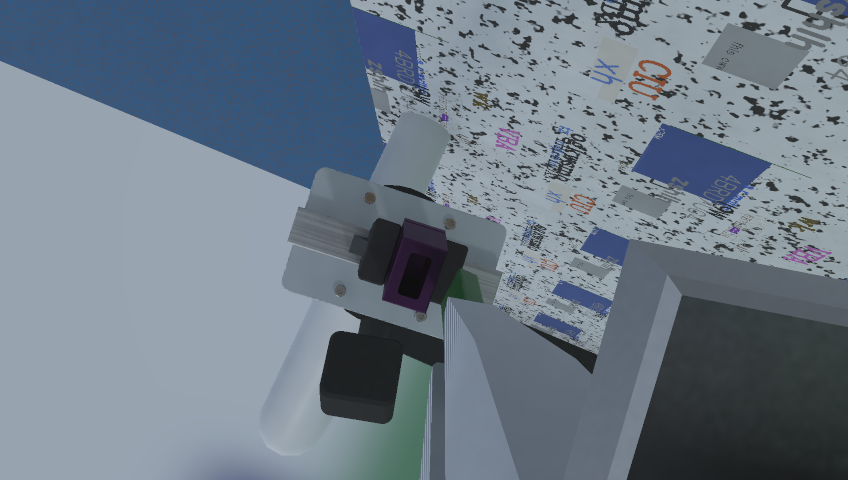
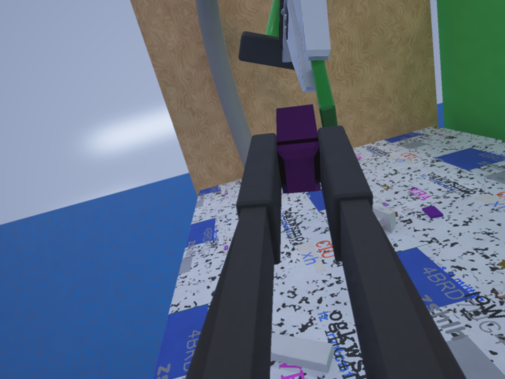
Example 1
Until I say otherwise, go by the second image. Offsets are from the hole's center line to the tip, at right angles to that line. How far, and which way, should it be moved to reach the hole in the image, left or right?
12 mm left

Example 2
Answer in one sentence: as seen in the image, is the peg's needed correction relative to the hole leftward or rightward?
Its needed correction is leftward.

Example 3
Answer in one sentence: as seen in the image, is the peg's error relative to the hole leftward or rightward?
Its error is rightward.
